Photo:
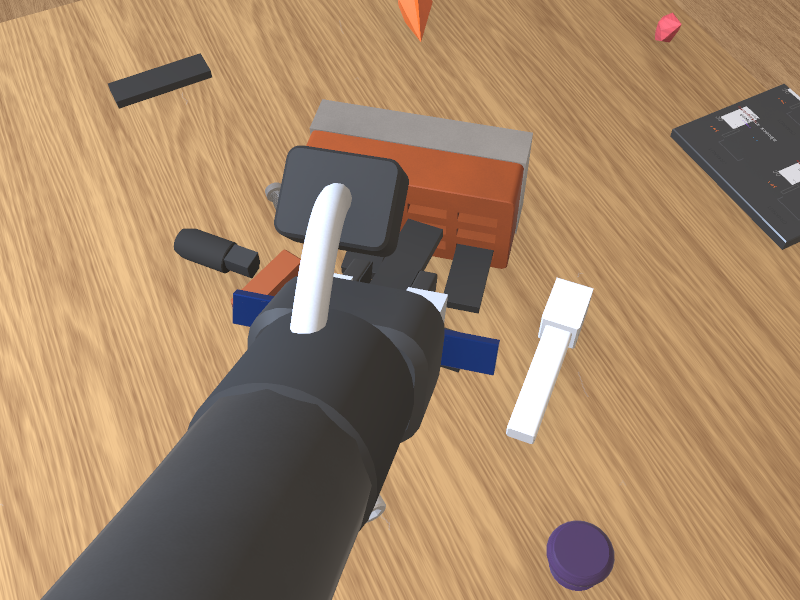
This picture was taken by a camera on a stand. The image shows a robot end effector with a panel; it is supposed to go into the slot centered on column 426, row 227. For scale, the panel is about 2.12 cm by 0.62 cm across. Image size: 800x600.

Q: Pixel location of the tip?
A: (425, 227)

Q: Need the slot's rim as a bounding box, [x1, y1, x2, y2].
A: [407, 219, 446, 234]

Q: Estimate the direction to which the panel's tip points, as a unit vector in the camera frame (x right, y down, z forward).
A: [0.40, -0.72, 0.56]

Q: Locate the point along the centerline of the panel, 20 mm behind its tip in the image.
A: (411, 251)

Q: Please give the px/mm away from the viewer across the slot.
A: 1.1

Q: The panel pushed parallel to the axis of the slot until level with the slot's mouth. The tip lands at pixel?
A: (428, 218)

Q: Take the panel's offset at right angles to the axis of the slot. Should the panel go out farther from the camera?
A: Yes

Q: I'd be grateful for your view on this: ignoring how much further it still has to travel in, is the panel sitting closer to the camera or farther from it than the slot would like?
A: closer

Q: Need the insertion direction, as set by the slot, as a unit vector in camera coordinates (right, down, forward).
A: [0.24, -0.79, 0.56]

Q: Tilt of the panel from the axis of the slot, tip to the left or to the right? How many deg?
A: 10° right

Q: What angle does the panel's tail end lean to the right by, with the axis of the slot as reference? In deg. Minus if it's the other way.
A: -10
